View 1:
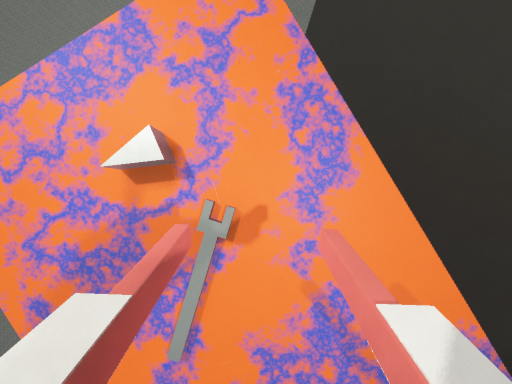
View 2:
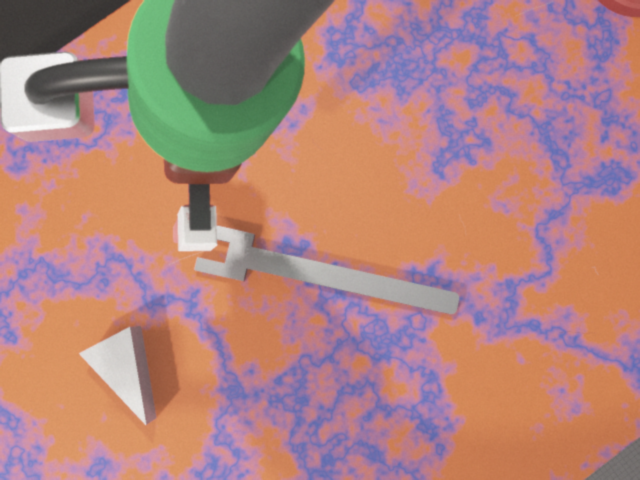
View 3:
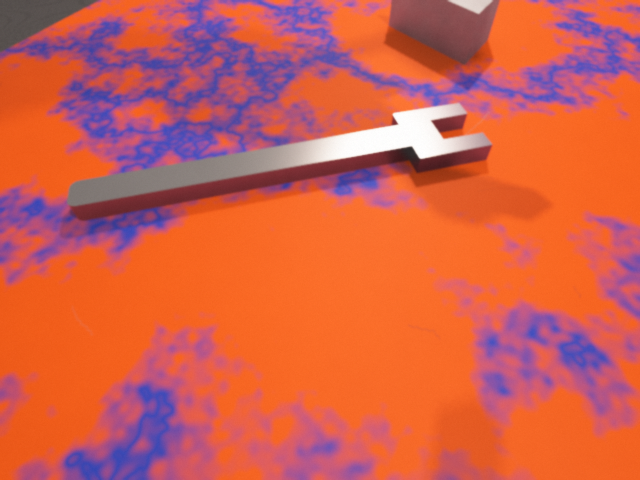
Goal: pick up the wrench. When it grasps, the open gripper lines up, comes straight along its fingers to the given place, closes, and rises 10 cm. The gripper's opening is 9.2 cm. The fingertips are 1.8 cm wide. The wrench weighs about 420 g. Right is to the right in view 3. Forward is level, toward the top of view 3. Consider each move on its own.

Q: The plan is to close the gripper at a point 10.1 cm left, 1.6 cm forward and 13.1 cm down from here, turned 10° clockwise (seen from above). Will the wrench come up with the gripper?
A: Yes.

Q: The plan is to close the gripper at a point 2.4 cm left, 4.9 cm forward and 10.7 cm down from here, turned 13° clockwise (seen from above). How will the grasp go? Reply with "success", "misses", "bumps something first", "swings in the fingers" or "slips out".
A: misses

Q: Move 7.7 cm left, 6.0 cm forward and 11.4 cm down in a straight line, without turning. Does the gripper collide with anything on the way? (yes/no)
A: no

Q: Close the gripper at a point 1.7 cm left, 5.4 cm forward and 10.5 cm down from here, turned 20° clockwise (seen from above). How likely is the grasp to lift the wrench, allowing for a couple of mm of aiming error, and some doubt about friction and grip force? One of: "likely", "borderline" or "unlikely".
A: unlikely

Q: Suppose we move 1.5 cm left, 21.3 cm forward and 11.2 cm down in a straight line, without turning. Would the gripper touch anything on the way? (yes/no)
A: yes

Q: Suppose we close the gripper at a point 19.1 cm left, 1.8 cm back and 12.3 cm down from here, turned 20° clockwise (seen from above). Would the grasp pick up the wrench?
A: No

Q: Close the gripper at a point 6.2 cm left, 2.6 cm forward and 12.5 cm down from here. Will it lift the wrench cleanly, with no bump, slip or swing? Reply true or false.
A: false

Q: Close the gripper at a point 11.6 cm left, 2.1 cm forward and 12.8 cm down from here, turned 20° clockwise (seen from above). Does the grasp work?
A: Yes.

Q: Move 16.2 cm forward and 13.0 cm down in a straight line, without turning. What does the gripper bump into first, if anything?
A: The triangular steel block
